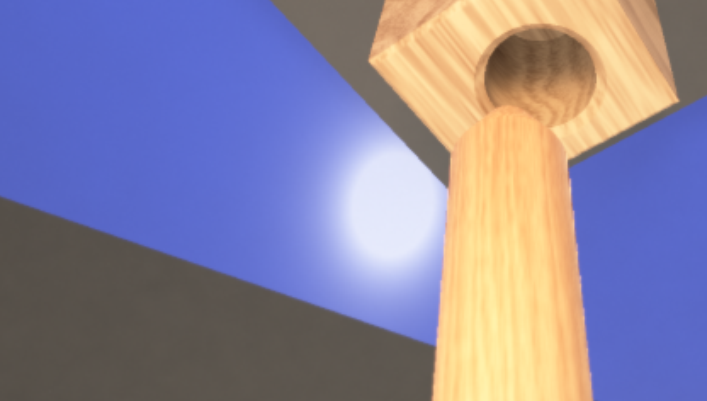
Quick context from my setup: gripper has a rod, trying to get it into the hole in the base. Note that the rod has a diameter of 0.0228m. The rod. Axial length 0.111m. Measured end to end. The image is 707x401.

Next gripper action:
Move the rod 6.4 mm right and 7.2 mm towards the camera. Then push it straight in.

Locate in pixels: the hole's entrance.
(540, 86)

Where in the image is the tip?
(508, 127)

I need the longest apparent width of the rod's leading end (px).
50 px

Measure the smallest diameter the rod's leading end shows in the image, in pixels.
42 px

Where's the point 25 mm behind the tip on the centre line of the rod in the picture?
(509, 203)

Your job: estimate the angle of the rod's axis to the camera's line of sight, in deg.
33°

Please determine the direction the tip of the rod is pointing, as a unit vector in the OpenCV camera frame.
[-0.04, -0.71, 0.70]

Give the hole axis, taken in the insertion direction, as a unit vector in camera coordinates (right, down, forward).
[-0.01, -0.72, 0.70]

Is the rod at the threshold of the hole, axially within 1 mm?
No

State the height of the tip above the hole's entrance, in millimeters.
4.1 mm

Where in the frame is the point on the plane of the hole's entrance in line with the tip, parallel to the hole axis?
(509, 116)
